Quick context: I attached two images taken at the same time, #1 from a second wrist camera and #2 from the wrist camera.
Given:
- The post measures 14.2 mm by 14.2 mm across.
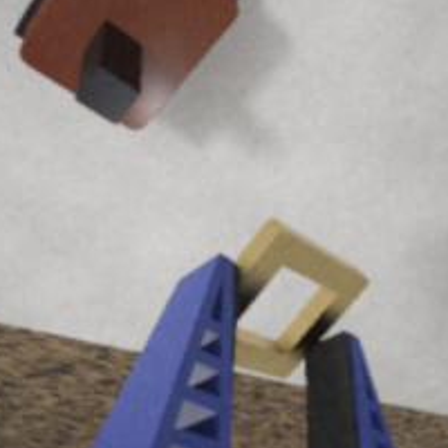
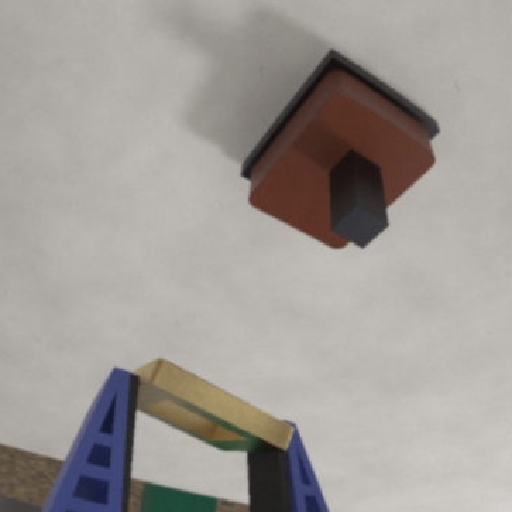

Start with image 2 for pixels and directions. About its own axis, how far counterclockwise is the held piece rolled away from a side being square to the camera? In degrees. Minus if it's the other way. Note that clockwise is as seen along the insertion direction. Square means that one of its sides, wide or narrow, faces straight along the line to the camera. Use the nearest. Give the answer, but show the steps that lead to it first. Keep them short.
Across its leading end, its midline runs from (136, 368) to (259, 430)
Square to the camera, that would run from (134, 372) to (267, 428)
So it's rolled about 19° clockwise
Answer: -19
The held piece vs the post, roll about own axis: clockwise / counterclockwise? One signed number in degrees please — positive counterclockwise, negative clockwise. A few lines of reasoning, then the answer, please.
Across its leading end, its midline runs from (136, 368) to (259, 430)
Matched to the post, that would run from (136, 368) to (260, 430)
So it's rolled about 1° clockwise
Answer: -1
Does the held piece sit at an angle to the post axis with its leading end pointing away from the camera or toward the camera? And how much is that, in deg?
toward, 11 deg
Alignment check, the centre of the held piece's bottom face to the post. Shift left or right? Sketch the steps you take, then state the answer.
Leading end at (200, 400), post at (360, 228)
Gap along the axis ≈ 73.8 mm
Pushed straight on, it lands at (232, 203)
Its miss has a component of 129.0 px left
Scale that way ≈ 2.99 px/mm
Offset = 129.0 / 2.99 = 43.1 mm
Answer: right
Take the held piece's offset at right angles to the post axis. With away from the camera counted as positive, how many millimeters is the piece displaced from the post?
-8.4 mm
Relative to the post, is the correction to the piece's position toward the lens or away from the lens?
Away from the lens
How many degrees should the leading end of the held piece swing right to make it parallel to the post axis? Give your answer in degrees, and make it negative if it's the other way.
-15
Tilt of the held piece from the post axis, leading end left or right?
right
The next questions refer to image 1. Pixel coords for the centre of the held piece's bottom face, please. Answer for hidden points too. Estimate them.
(273, 299)
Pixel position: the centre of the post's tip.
(107, 97)
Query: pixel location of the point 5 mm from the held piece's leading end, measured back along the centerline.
(282, 311)
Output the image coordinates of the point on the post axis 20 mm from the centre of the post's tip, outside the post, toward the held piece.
(103, 133)
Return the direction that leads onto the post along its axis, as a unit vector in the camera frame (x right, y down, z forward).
[-0.17, -0.73, 0.66]
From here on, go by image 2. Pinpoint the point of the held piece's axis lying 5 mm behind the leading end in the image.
(193, 419)
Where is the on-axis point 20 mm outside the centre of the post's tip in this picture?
(363, 271)
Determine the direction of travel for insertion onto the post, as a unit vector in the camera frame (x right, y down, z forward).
[0.13, -0.85, 0.52]
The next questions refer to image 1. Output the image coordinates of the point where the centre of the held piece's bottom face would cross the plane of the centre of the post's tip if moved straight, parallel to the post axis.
(241, 133)
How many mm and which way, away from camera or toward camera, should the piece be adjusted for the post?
13.2 mm toward the camera.
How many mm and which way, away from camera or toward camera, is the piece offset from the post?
13.2 mm away from the camera.
